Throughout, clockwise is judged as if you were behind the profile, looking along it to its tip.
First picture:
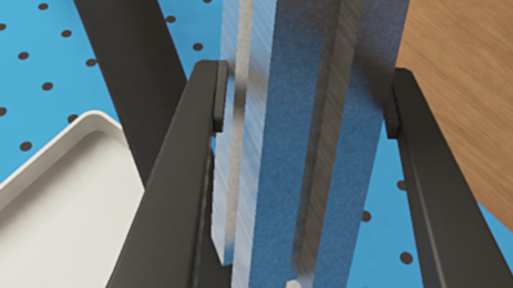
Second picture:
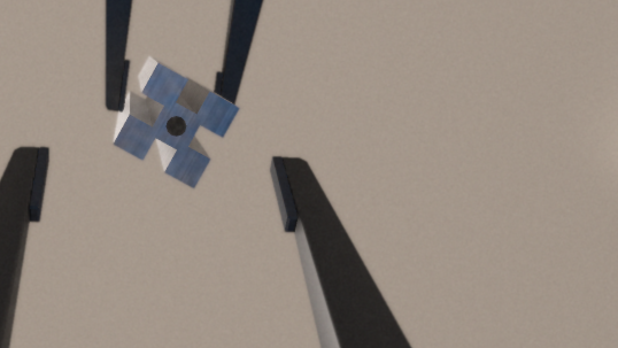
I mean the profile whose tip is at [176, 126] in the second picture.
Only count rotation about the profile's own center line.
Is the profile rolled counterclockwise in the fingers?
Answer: yes
